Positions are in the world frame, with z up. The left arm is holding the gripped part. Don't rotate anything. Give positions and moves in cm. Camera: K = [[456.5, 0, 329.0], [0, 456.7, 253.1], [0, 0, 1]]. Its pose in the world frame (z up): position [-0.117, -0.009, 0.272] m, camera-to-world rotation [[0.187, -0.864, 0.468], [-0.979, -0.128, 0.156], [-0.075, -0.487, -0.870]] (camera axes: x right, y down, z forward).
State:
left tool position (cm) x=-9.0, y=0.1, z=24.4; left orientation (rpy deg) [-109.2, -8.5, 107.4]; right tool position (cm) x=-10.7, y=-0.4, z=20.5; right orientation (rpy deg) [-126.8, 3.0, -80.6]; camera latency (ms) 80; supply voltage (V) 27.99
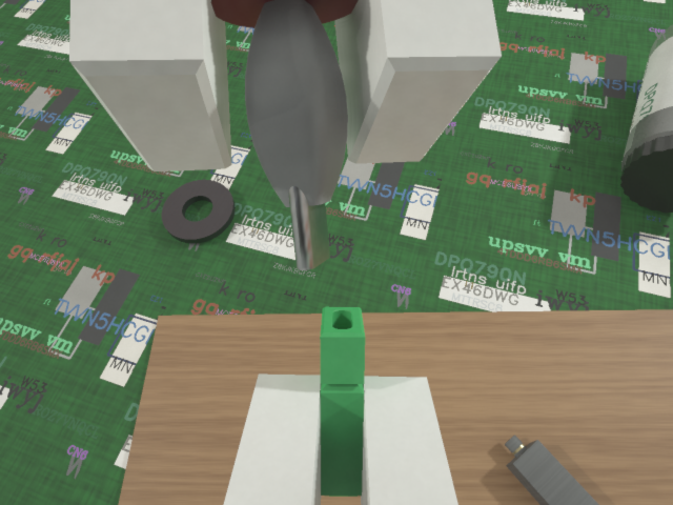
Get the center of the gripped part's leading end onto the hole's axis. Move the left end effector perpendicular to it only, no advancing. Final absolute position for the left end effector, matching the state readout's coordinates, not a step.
x=-8.0, y=0.0, z=23.4
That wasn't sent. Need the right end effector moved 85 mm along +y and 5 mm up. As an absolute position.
x=-10.7, y=8.1, z=21.0
